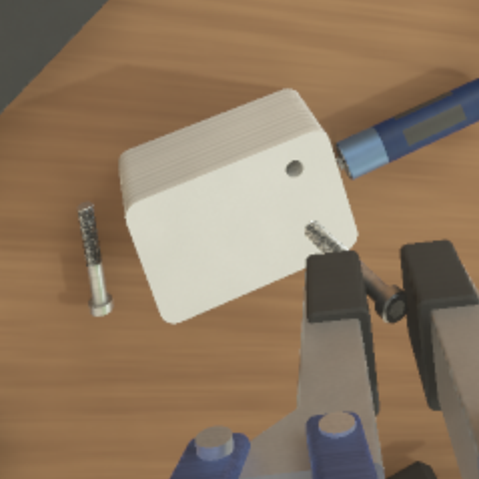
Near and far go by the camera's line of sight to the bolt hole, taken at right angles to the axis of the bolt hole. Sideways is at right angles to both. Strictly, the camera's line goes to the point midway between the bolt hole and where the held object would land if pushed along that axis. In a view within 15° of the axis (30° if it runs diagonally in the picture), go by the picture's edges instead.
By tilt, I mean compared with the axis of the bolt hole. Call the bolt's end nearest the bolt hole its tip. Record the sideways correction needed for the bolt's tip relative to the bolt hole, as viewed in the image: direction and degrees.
Right, 13°
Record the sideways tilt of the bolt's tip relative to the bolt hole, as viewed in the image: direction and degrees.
Left, 13°
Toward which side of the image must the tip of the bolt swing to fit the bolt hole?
Right
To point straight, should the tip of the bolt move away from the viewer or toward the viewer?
away
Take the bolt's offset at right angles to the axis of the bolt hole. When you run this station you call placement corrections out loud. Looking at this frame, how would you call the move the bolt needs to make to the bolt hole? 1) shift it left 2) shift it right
2
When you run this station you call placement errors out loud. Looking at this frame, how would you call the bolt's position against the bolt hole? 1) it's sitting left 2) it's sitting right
1
